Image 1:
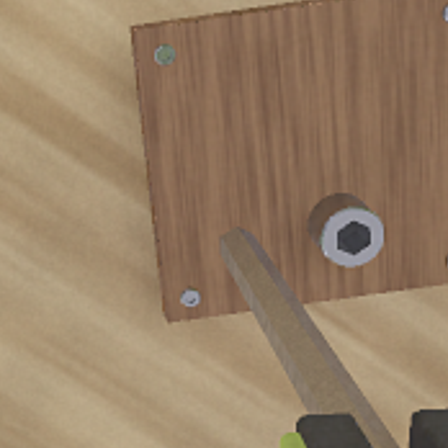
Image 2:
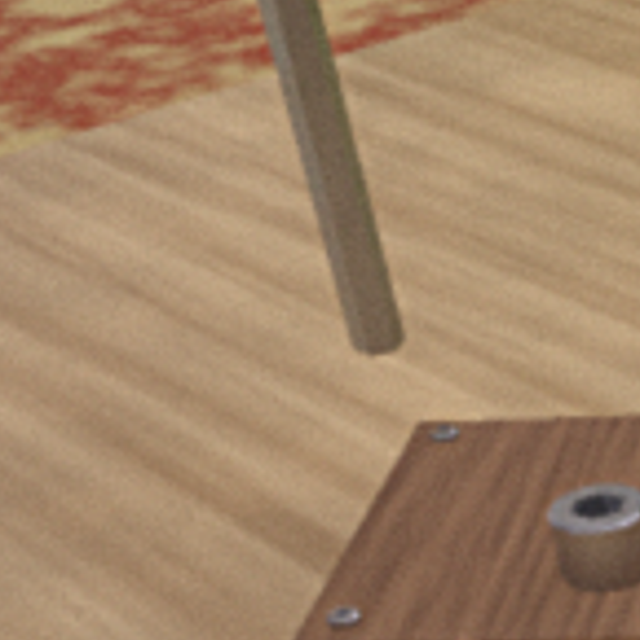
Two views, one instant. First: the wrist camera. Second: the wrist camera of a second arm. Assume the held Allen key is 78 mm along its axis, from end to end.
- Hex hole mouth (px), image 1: (353, 238)
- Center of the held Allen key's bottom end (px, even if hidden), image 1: (236, 243)
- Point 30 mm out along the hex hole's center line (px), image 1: (418, 303)
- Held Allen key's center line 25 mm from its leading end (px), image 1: (274, 305)
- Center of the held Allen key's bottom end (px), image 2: (380, 347)
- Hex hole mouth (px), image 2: (597, 505)
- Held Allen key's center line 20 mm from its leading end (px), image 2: (338, 191)
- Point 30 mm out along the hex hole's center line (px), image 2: (550, 279)
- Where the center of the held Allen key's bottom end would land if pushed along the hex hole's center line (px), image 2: (414, 475)
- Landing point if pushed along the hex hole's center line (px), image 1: (215, 209)
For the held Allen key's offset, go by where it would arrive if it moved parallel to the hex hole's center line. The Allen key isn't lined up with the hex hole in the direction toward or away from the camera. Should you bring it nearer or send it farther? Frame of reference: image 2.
Nearer
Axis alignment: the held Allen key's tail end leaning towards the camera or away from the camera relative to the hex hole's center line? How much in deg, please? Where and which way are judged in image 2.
0°
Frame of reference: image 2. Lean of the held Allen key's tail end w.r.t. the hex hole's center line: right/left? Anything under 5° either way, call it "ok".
ok
